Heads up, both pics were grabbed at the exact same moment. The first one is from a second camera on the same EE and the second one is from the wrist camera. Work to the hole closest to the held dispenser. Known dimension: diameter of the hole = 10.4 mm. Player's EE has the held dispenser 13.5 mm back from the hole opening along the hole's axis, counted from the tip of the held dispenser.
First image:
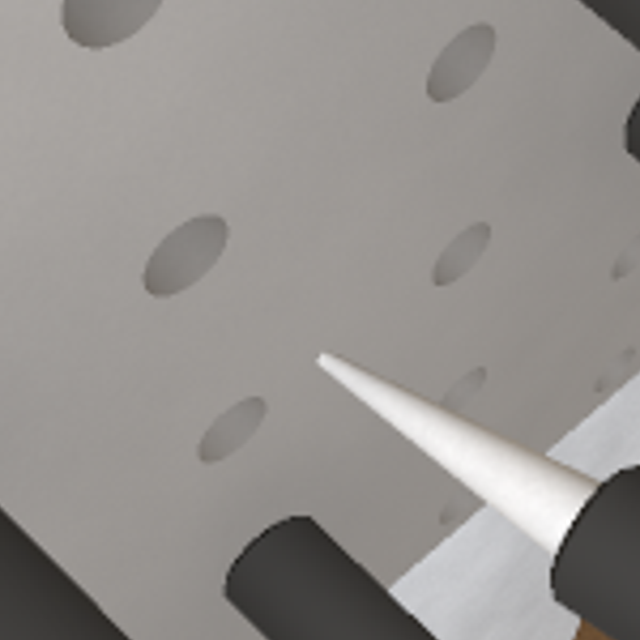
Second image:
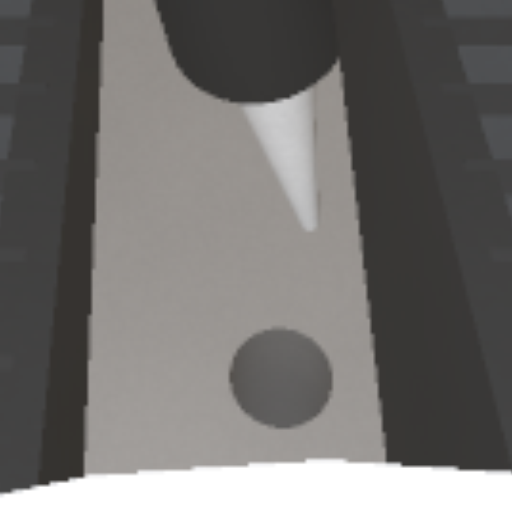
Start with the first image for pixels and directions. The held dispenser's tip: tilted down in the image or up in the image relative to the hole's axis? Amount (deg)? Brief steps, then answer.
Tip at x=323, y=358
30 mm back along its center line: x=554, y=505
If it were straight, that would be at x=527, y=547
The difference has a component of 49.4 px up in the image
At about 10.02 px/mm, that's 49.4 / 10.02 = 4.9 mm
Its tail end leans asin(4.9 / 30) = 9° that way, so its tip points down in the image
Final answer: Down, 9 degrees
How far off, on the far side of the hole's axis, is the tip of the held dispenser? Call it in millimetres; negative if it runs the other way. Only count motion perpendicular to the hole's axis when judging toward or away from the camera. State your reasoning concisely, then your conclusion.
The first image: tip at x=323, y=358, hole at x=186, y=255
The second image: tip at x=309, y=222, hole at x=281, y=377
Let g be the gap along the axis, d the offset away from the first image's camera, and s the offset downward in the first image
s ≈ -1.9 mm
In the first image it looks 16.8 mm out along the axis: 0.87 g + 0.5 d = 16.8
In the second image it looks 14.8 mm out along the axis: 0.4 g + 0.88 d - 0.27 s = 14.8
Solving: g = 13.5 mm, d = 10.1 mm
Final answer: +10.1
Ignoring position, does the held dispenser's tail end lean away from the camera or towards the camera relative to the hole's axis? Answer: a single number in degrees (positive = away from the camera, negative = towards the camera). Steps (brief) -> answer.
If it were straight, the held dispenser would be seen about 65° from end-on
It's seen about 62° from end-on
Its tail end leans 65 - 62 = 3° towards the camera, so its tip points away from the camera
Final answer: -3
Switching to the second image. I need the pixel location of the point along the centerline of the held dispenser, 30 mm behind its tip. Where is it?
x=267, y=58
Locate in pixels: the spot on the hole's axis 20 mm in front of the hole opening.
x=290, y=288
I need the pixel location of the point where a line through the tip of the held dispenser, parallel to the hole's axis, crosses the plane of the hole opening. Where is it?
x=302, y=283
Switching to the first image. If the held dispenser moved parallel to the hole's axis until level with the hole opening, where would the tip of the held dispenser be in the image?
x=237, y=277
